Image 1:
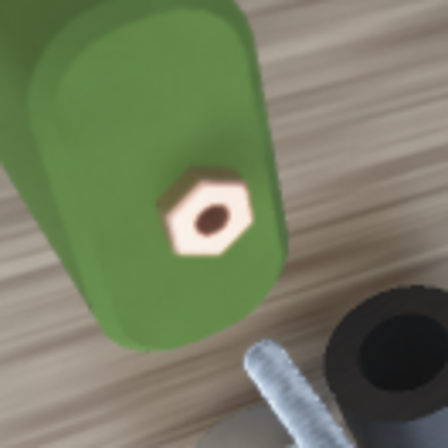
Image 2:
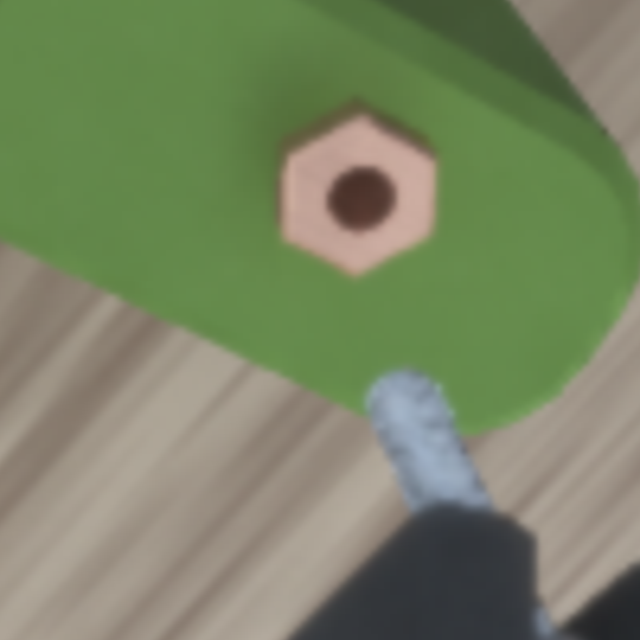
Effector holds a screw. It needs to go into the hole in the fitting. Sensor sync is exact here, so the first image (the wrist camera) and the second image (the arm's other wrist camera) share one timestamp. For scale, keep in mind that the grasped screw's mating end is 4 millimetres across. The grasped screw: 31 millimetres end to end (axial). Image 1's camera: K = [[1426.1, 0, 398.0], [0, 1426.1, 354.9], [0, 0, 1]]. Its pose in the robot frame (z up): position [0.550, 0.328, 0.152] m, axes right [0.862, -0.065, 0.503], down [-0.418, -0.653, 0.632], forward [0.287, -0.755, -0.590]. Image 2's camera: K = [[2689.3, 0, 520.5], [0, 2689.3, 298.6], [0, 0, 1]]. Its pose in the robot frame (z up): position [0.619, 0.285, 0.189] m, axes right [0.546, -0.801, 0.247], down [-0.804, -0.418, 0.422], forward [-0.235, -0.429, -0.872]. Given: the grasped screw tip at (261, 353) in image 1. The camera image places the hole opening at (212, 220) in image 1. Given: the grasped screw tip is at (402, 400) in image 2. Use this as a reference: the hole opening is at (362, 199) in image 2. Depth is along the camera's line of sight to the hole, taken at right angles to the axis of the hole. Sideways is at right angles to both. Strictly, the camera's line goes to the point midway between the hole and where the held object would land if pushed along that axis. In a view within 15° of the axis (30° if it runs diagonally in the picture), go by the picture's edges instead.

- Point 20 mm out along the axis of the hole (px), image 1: (301, 341)
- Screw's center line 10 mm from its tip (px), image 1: (310, 423)
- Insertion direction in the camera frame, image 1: [-0.50, -0.63, 0.59]
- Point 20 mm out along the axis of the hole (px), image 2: (436, 348)
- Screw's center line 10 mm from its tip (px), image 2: (444, 490)
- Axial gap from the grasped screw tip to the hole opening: 19 mm
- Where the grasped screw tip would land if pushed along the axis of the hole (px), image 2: (336, 256)
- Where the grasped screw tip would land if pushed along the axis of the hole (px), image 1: (179, 238)
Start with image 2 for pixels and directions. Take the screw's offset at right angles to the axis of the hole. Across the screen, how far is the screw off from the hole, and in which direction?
3 mm to the left
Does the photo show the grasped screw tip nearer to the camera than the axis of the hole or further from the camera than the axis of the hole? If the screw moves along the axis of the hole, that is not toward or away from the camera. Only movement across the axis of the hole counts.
Further
